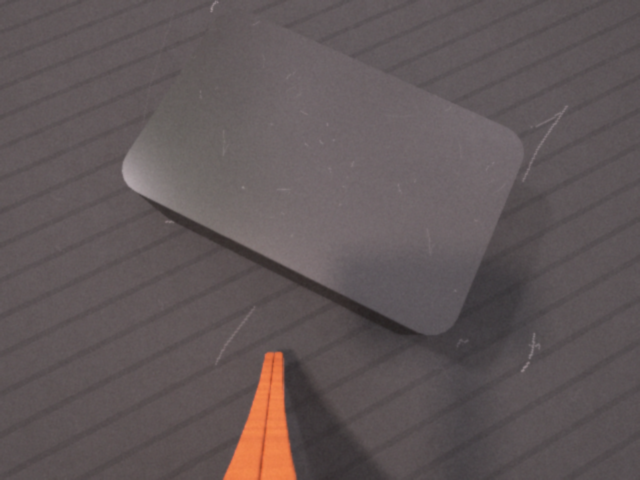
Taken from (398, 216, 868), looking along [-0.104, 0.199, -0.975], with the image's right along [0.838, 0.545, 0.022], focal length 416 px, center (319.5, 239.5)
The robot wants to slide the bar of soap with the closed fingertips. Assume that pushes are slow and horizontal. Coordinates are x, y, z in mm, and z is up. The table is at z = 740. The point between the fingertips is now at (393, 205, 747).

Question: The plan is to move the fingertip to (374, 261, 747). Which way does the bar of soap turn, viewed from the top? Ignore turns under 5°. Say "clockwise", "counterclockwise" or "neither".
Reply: neither

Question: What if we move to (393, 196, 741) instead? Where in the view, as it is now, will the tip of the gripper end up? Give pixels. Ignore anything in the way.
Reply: (258, 385)

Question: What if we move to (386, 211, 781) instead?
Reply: (251, 321)

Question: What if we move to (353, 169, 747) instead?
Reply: (80, 389)

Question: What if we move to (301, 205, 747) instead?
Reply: (26, 187)
